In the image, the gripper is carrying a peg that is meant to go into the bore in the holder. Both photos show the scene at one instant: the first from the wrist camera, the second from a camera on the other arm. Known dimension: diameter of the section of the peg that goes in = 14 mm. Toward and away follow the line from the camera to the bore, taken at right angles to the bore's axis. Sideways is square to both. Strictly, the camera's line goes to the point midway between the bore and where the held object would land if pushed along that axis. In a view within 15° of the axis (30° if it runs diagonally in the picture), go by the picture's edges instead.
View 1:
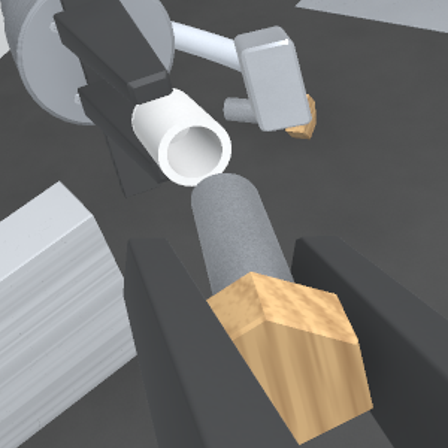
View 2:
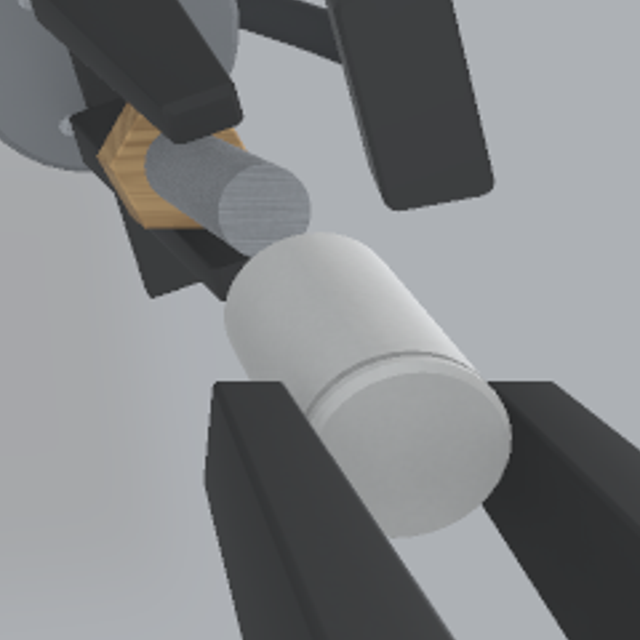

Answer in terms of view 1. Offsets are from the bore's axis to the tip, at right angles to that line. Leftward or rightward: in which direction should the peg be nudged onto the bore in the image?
Rightward

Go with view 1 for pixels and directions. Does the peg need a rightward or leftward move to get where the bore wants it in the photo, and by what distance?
Rightward, 2.3 mm

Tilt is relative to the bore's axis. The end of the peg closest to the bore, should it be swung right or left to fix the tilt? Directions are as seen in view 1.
It should be swung left.

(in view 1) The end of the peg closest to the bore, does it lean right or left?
It leans right.

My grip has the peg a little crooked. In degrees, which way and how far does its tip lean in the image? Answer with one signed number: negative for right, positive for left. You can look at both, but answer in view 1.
-14°

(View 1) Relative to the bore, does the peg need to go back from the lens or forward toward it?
Back from the lens, 8.3 mm.

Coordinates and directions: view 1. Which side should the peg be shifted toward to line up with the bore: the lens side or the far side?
the far side

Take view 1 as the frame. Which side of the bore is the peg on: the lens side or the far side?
the lens side
